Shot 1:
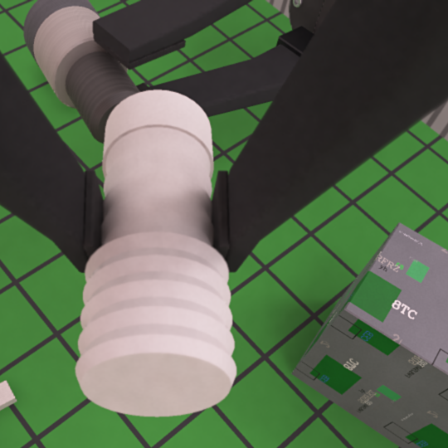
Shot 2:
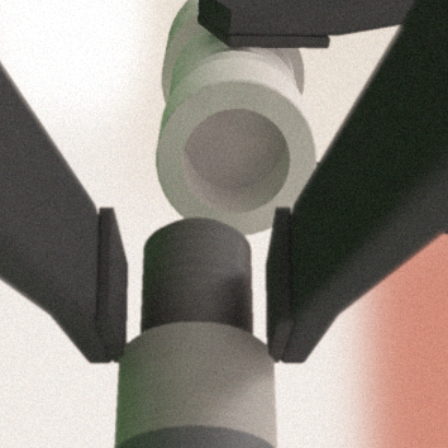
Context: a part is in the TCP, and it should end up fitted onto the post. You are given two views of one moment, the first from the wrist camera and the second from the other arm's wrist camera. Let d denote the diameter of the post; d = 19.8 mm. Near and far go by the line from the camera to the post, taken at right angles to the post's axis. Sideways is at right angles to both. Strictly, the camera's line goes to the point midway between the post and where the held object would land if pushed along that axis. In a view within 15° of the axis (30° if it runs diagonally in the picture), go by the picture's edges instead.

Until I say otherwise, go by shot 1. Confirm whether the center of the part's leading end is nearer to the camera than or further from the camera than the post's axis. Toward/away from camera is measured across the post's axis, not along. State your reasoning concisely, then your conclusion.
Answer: Shot 1: leading end at (158, 135), post at (122, 123)
Shot 2: leading end at (236, 163), post at (197, 244)
Let g be the gap along the axis, d the offset away from shot 1's camera, and s the offset to the right in shot 1
s ≈ 6.9 mm
In shot 1 it looks 8.3 mm out along the axis: 0.72 g + 0.69 d - 0.02 s = 8.3
In shot 2 it looks 7.1 mm across the axis (right is positive): -0.87 d + 0.49 s = 7.1
Solving: g = 15.8 mm, d = -4.3 mm
Final answer: nearer

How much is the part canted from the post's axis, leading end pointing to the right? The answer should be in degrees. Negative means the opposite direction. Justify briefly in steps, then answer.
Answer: Leading end at (158, 135)
50 mm back along its center line: (157, 276)
If it were straight, that would be at (248, 265)
The difference has a component of 79.9 px to the left
At about 4.17 px/mm, that's 79.9 / 4.17 = 19.2 mm
Its rear end leans asin(19.2 / 50) = 23° that way, so its leading end points to the right
Final answer: 23

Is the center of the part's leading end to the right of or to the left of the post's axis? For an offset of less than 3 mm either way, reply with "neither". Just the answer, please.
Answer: right

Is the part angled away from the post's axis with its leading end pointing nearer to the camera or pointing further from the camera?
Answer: further
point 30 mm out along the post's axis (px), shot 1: (165, 190)
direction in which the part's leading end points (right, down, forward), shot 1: [-0.01, -0.83, 0.56]
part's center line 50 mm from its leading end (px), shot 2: (232, 82)
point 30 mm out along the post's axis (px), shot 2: (198, 121)
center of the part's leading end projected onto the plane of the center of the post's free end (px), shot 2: (237, 231)
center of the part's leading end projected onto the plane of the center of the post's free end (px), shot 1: (134, 100)

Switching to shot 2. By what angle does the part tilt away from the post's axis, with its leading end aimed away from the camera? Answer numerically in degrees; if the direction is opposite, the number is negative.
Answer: -27

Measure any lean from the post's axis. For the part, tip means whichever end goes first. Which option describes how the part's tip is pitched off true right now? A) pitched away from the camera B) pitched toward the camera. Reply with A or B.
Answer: B
